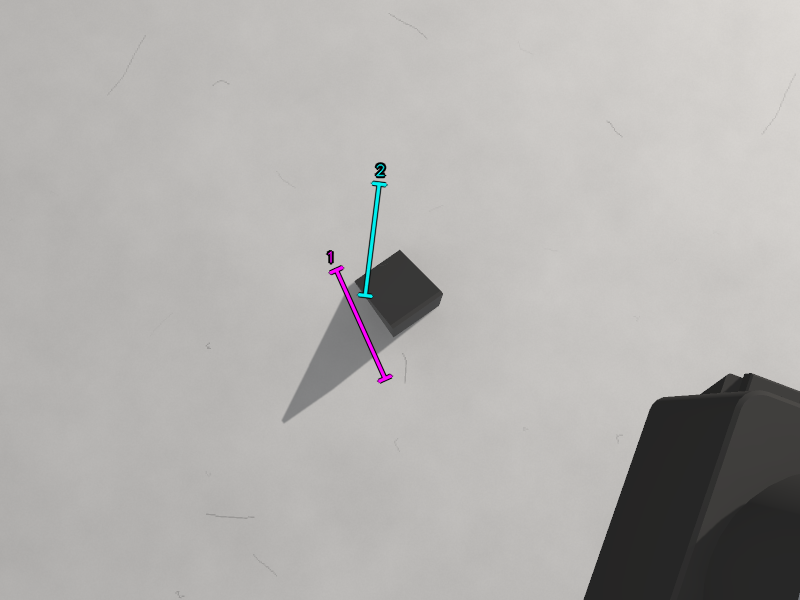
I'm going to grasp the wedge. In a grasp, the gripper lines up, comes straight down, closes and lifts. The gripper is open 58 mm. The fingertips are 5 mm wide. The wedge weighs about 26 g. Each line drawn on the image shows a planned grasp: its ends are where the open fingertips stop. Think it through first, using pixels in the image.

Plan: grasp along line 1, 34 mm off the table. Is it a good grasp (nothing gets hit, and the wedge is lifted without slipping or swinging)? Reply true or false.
Open fingertips: [336, 270] and [385, 378]
Way in: clear.
Between the pads: nothing. They close 8 mm to the side of it.
Answer: false
